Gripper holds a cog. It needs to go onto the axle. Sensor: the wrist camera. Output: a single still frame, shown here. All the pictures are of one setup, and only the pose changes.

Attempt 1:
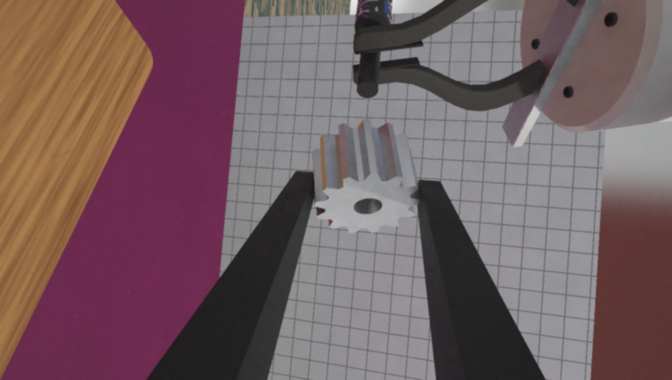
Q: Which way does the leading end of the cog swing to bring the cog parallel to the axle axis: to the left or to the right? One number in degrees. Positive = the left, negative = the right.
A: -9
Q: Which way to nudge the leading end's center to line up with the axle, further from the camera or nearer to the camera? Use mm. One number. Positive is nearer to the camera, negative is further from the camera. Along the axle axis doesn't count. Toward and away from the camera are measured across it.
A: -5.4
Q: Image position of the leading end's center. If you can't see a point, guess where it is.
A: (361, 154)
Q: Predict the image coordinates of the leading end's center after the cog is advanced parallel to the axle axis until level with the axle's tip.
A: (367, 78)
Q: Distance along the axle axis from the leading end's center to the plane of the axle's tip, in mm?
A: 35.0 mm

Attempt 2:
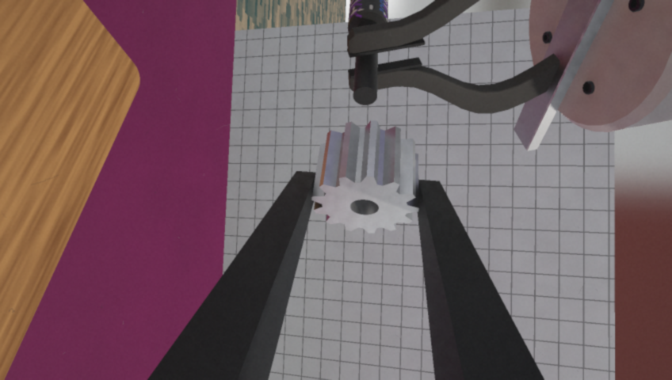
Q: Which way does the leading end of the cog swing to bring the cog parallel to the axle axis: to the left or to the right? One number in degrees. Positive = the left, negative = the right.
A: 2
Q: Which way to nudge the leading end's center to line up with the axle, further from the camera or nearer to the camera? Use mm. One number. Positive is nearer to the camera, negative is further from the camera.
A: 5.4
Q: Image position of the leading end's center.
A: (368, 154)
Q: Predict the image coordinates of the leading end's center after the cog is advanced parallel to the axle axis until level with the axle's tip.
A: (369, 108)
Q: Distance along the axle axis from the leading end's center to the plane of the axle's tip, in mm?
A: 20.3 mm

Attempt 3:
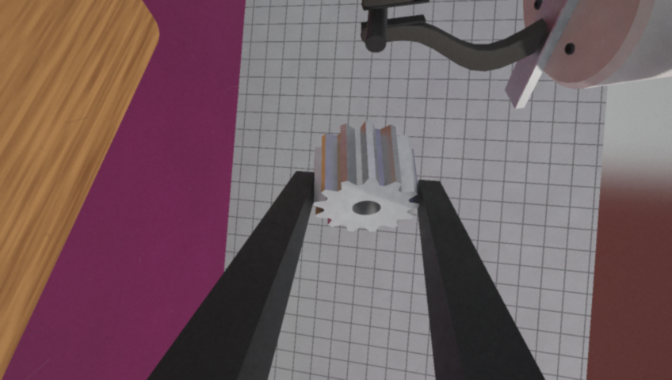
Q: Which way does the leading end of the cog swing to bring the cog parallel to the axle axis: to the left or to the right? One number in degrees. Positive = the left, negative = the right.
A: -6
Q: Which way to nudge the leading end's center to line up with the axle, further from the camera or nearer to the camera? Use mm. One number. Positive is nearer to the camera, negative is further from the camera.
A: -1.5
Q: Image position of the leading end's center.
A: (363, 153)
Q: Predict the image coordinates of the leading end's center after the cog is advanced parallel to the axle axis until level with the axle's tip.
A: (372, 40)
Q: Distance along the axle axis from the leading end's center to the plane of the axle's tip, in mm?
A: 54.0 mm

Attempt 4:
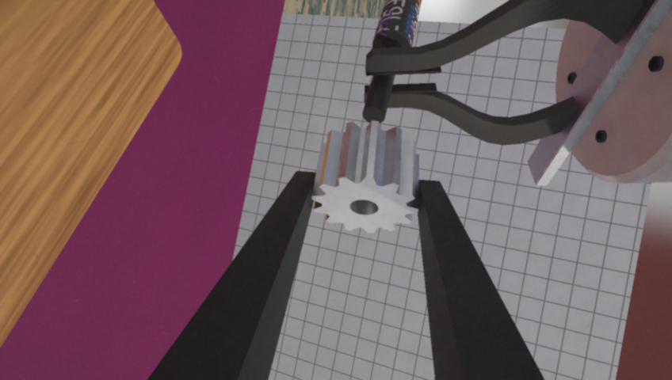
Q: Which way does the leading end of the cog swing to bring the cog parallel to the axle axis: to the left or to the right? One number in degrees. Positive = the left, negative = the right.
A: -7
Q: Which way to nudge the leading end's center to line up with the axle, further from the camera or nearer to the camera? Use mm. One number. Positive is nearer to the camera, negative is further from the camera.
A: -3.5
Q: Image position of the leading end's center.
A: (369, 154)
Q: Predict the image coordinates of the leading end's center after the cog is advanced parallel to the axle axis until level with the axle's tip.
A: (380, 109)
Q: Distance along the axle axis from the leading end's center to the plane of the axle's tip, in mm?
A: 19.7 mm

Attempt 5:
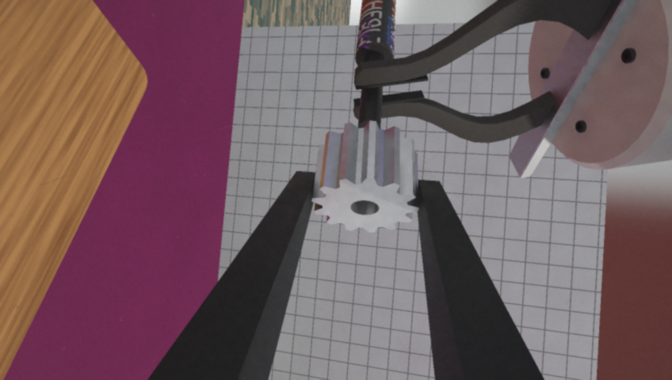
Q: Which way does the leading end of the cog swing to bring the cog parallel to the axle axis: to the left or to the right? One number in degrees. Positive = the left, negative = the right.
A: -1
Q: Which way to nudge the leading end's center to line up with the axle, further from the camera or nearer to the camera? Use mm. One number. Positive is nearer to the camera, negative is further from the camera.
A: -6.7
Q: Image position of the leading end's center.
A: (367, 154)
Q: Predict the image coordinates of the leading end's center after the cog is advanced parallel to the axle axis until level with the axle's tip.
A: (370, 114)
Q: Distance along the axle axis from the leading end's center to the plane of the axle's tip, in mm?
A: 17.0 mm

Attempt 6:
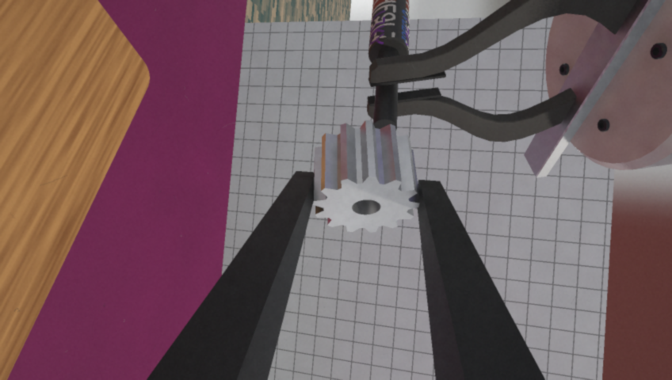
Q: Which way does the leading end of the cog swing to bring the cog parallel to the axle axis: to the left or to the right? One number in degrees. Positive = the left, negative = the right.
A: -6
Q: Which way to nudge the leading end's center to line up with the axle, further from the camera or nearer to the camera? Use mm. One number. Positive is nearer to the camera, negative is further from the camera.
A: -1.9
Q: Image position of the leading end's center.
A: (363, 154)
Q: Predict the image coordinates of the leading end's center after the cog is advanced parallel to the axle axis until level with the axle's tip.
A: (366, 122)
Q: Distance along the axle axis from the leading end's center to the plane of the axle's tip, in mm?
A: 13.2 mm

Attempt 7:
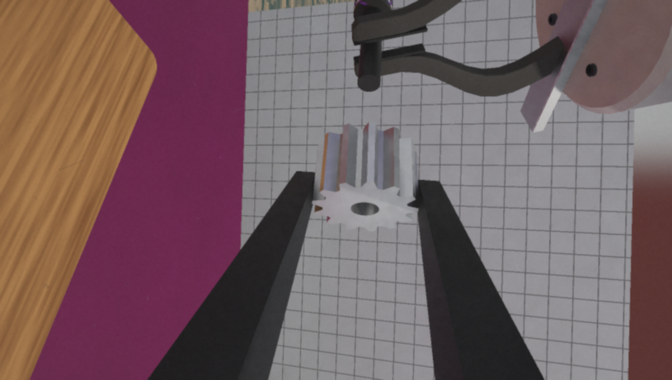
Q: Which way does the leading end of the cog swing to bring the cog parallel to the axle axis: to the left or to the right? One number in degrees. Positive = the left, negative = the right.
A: -1
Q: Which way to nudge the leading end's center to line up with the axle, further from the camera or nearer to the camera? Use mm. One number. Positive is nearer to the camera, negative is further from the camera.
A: 1.5
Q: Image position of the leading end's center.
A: (366, 153)
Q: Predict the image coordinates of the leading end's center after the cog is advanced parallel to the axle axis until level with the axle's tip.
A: (370, 86)
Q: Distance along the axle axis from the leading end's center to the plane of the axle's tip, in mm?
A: 29.0 mm

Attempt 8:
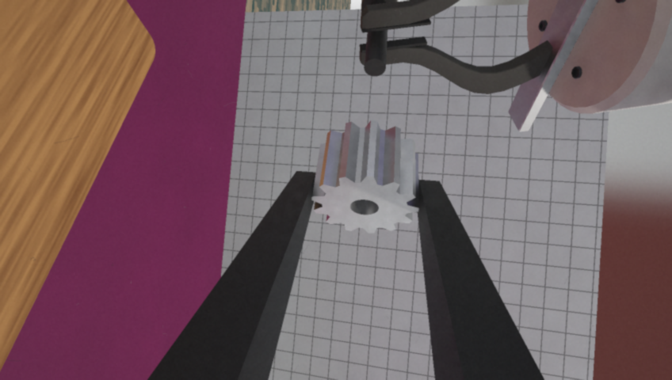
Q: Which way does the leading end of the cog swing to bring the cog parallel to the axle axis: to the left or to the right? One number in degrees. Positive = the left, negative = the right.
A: 0
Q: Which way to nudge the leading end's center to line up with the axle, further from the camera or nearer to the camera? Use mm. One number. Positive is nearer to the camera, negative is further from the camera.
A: 0.0
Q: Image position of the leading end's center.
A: (368, 154)
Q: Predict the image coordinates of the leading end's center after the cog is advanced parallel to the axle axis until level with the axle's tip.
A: (374, 67)
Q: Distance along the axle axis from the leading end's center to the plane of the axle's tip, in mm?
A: 40.7 mm
